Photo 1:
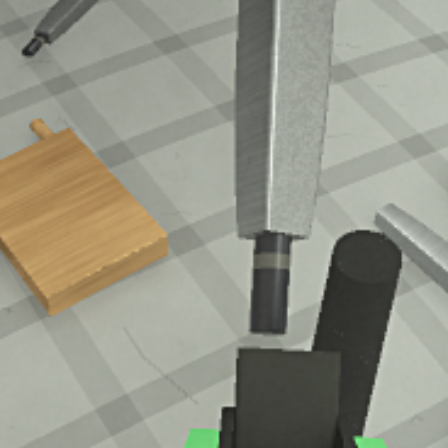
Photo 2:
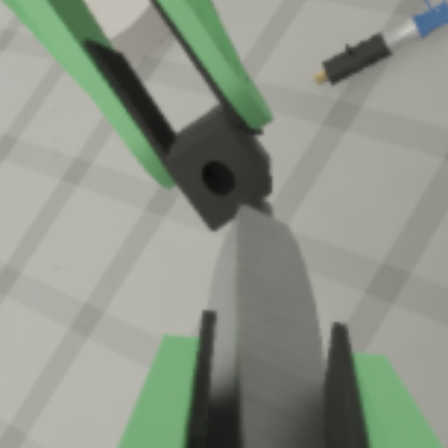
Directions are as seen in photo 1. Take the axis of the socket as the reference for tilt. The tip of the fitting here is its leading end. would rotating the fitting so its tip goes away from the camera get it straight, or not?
yes
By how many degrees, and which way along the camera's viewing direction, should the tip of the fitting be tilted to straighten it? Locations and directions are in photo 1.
2° away from the camera
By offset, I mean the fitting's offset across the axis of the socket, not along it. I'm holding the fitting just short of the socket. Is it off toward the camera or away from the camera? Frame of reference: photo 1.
It's off away from the camera.
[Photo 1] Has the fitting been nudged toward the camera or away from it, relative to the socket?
Away from it
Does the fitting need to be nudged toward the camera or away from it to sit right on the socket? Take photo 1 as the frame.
Toward it
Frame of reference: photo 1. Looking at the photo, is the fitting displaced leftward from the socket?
Yes
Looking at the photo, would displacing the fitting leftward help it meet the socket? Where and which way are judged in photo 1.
No
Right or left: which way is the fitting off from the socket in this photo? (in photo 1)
It's off to the left.
